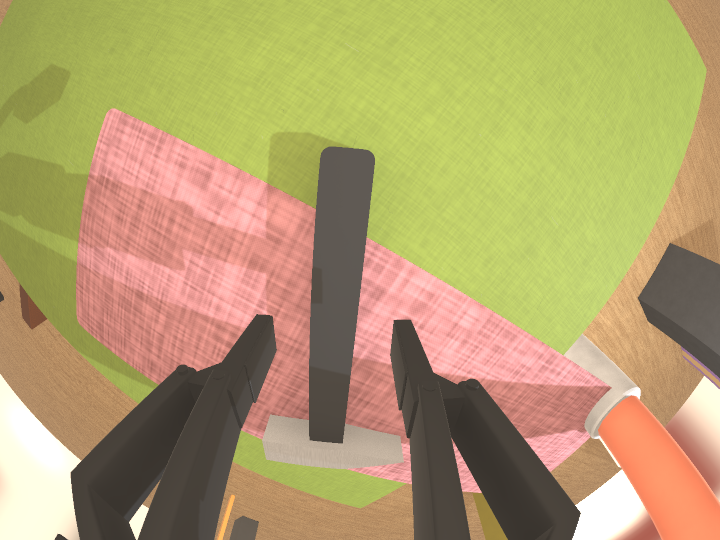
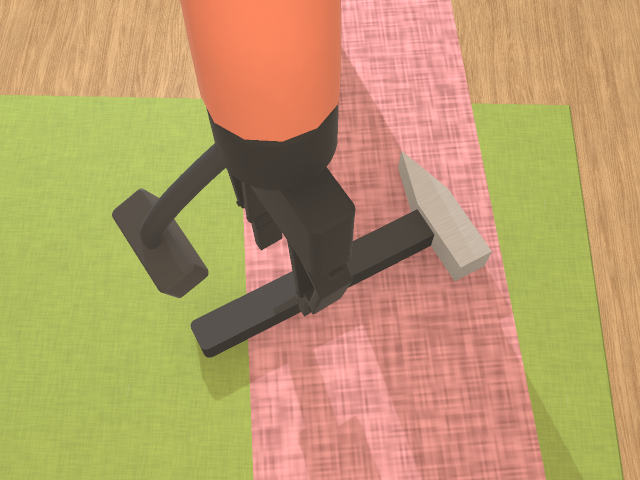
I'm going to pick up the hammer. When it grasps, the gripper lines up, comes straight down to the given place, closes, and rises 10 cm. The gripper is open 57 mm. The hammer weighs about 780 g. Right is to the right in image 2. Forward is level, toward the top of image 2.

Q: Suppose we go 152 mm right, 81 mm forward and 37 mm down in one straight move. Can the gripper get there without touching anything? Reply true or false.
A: false
